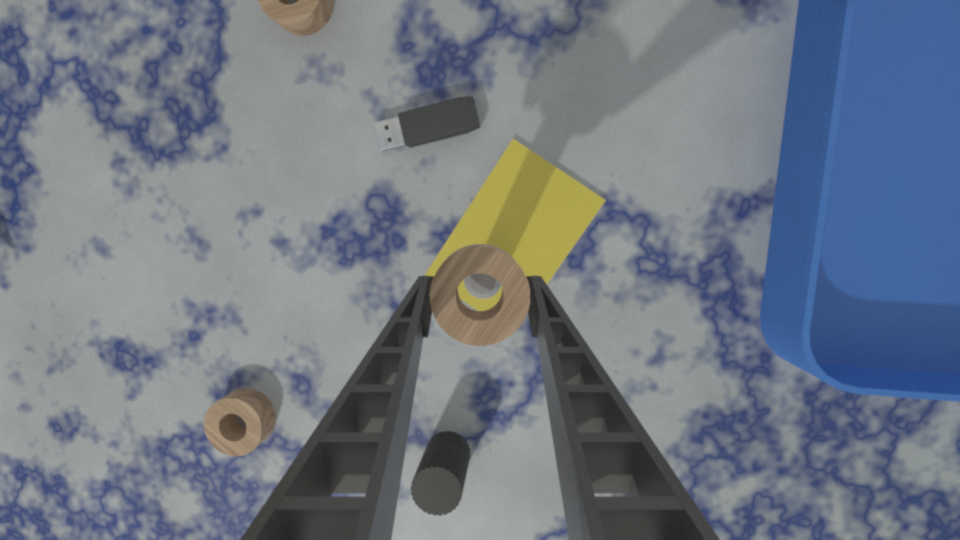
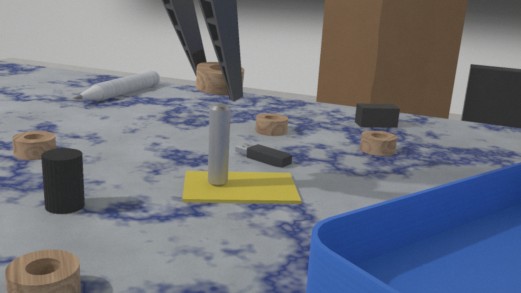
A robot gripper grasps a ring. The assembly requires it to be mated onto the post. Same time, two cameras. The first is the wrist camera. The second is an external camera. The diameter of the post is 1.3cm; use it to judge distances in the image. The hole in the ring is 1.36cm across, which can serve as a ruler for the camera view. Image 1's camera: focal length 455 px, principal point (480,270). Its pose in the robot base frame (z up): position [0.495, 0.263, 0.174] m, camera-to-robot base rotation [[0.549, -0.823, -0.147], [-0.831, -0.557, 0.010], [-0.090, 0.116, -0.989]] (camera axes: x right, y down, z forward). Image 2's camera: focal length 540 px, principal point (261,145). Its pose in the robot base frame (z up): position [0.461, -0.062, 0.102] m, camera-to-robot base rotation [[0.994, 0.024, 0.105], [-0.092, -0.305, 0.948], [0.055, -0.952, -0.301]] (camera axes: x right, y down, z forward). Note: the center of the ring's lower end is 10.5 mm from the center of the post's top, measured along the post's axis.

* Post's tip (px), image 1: (482,280)
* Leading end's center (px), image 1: (479,289)
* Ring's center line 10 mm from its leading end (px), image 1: (479,295)
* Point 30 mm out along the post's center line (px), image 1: (472,296)
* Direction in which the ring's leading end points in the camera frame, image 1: [0.00, -0.12, 0.99]
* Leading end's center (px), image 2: (219,88)
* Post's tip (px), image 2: (220,105)
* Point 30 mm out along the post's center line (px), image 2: (221,56)
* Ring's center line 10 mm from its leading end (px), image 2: (220,72)
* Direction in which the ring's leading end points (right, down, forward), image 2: [-0.11, 0.92, 0.37]
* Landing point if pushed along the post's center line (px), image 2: (218,105)
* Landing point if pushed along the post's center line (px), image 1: (482,284)

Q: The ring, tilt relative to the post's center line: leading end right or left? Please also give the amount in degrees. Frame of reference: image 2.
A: 3 degrees left

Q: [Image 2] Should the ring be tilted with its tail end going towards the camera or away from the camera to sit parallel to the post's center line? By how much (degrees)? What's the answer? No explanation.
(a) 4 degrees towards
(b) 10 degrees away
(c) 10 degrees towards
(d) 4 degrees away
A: d

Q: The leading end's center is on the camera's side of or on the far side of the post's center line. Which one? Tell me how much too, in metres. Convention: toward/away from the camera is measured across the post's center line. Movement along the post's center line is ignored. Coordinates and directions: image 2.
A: 0.0009 m to the camera's side

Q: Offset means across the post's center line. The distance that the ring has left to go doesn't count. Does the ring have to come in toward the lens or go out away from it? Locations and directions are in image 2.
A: out
